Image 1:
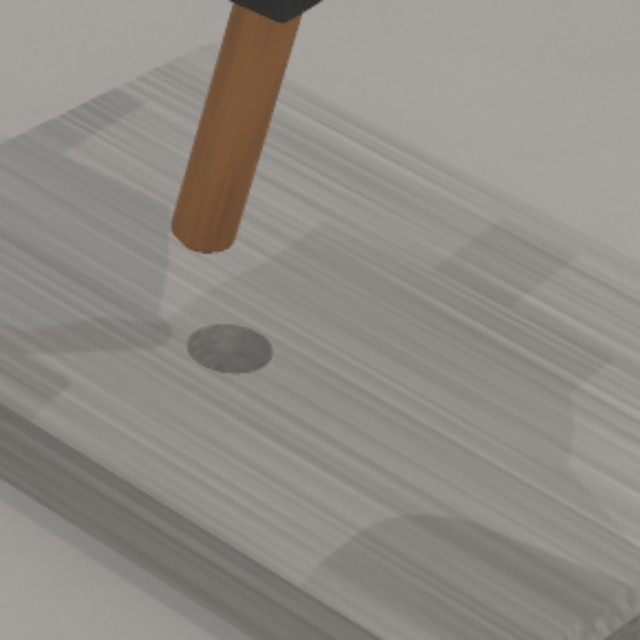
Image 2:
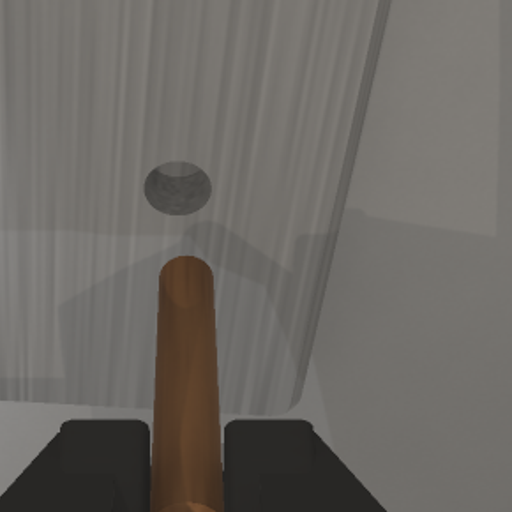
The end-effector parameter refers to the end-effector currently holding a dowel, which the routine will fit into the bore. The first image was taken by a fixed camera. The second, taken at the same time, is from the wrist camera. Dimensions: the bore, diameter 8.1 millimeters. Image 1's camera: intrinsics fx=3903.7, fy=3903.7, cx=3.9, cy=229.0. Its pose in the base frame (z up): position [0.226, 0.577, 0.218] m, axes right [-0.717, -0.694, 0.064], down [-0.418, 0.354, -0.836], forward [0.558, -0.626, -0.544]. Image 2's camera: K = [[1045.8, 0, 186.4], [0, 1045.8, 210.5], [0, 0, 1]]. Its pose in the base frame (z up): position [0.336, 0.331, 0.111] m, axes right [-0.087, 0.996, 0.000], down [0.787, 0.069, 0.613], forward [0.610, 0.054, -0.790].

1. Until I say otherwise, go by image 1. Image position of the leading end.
[201, 238]

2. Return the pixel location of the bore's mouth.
[229, 348]

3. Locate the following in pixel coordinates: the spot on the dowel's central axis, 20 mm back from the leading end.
[250, 68]

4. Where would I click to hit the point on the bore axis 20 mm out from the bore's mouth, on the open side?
[250, 168]

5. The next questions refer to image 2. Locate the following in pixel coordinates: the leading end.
[186, 274]

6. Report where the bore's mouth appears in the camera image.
[177, 189]

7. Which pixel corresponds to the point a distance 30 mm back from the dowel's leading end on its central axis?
[186, 454]

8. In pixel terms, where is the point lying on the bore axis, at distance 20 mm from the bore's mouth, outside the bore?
[176, 303]

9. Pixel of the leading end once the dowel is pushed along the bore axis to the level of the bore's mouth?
[186, 214]

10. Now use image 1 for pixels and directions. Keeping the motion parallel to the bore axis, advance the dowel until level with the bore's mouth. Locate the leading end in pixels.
[190, 336]

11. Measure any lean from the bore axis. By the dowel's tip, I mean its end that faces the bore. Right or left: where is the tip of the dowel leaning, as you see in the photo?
left

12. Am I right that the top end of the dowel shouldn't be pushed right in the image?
Yes

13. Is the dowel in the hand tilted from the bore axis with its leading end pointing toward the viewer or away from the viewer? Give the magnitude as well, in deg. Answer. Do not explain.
away, 5°

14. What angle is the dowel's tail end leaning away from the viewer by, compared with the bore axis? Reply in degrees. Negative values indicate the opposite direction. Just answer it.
-5

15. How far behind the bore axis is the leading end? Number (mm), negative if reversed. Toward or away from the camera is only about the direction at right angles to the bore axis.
1.3

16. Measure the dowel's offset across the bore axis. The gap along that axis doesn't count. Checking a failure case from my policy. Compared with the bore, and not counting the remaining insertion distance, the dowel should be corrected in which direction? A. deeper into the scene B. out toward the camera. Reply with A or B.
B

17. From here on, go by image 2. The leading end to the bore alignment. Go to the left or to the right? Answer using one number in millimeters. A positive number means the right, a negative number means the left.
-1.1
